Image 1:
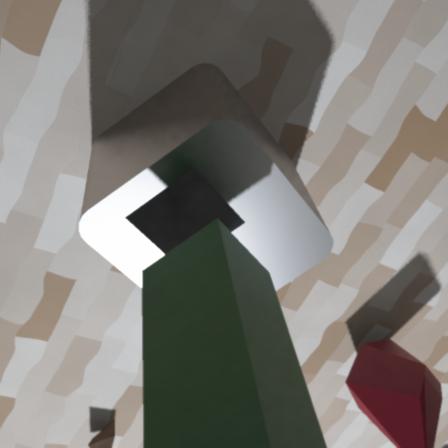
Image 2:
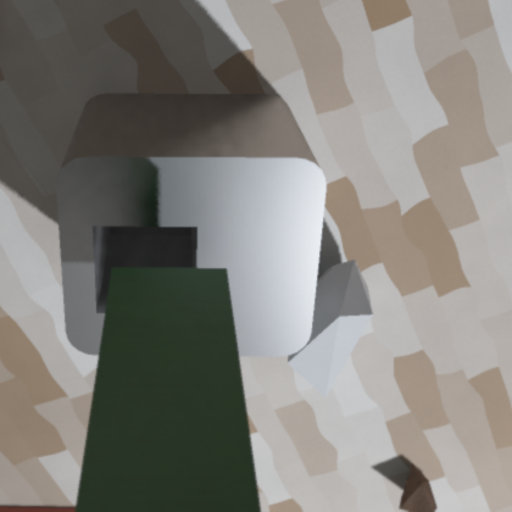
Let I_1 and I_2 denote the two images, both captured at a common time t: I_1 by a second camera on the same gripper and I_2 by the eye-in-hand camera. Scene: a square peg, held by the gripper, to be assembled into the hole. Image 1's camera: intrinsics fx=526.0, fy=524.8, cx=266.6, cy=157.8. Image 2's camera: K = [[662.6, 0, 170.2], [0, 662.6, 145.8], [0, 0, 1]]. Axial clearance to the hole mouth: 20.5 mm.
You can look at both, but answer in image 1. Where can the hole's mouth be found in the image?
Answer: (186, 220)
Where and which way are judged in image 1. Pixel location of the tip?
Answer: (207, 271)
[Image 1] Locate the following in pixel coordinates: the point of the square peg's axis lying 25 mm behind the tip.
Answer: (219, 335)
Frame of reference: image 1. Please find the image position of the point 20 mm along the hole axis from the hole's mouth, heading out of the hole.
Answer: (192, 259)
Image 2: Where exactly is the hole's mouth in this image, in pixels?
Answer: (145, 271)
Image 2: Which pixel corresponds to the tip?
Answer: (169, 315)
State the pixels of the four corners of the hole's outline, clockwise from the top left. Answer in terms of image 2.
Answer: (92, 226), (197, 226), (195, 314), (96, 313)
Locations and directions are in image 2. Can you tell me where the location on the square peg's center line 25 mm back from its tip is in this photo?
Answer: (168, 388)
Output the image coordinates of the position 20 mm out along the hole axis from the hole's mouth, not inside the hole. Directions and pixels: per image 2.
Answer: (142, 316)
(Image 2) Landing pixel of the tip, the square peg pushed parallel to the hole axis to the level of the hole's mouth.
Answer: (169, 269)
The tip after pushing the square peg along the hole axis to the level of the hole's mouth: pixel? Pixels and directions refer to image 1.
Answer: (200, 231)
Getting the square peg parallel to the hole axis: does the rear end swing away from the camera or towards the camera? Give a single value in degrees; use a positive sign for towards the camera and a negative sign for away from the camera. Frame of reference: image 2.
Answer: 0
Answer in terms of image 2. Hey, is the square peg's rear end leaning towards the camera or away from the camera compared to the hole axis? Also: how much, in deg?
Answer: 0 degrees
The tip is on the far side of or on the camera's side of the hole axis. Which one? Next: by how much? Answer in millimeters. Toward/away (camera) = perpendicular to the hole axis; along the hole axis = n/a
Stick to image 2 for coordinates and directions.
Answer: 0.9 mm to the camera's side
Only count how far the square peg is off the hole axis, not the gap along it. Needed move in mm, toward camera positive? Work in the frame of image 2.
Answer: -0.9 mm
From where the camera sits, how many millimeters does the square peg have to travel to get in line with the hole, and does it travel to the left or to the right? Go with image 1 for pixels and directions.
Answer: 3.8 mm, to the left
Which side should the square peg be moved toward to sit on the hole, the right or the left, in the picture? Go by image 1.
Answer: left
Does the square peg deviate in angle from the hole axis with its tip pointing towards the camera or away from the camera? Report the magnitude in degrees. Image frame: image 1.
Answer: 0 degrees
